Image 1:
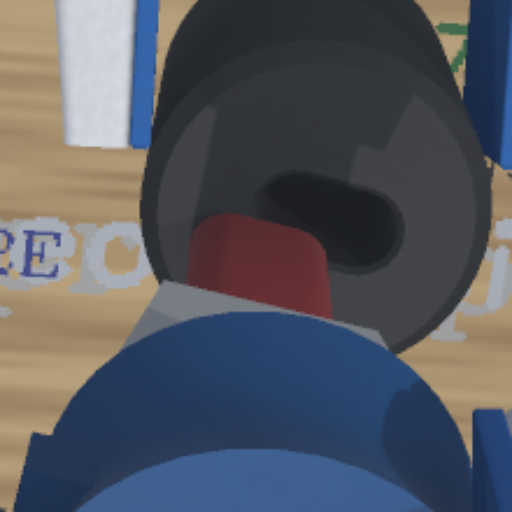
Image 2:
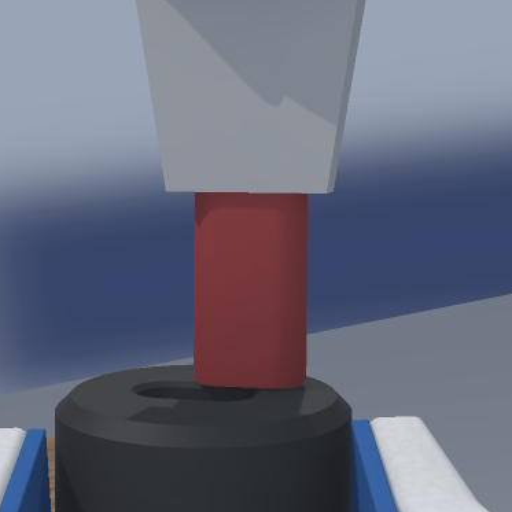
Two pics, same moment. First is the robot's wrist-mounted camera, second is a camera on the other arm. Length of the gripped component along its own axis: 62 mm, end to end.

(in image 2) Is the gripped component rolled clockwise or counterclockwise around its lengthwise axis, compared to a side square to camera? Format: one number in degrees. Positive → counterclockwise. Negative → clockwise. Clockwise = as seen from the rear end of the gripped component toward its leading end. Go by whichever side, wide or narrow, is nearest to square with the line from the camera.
-8.8

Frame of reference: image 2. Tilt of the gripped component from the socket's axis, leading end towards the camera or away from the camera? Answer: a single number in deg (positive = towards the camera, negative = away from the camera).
1.7

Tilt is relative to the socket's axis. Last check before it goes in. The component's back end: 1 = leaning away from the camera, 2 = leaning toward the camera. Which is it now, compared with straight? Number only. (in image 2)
1

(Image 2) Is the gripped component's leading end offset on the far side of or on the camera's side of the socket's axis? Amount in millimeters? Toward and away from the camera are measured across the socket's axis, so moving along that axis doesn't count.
Far side, 3.2 mm

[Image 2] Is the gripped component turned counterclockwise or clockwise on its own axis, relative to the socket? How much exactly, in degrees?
Counterclockwise, 0.6°
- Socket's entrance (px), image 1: [326, 223]
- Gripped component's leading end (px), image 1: [258, 254]
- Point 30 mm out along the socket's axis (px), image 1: [341, 362]
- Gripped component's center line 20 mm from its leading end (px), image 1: [257, 351]
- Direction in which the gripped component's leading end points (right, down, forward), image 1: [0.00, -0.30, 0.95]
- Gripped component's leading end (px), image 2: [249, 381]
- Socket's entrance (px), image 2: [195, 390]
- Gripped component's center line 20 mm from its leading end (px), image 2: [251, 195]
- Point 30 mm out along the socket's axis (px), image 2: [197, 101]
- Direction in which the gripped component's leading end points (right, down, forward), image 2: [-0.01, 1.00, 0.04]
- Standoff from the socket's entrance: 0.3 mm
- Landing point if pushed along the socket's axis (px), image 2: [249, 384]
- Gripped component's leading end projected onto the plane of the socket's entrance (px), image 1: [258, 253]
